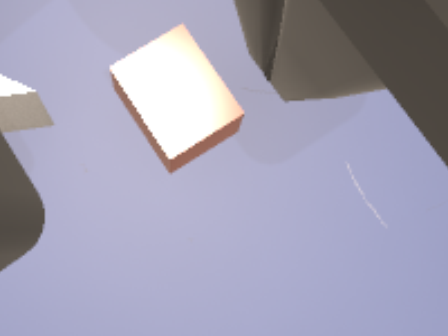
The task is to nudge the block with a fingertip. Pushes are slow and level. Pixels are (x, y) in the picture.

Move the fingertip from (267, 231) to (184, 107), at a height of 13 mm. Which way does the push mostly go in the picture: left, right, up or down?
up

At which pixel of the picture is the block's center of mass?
(176, 100)

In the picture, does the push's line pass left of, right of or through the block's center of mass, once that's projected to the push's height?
Through it

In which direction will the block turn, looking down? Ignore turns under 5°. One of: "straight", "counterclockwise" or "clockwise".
straight
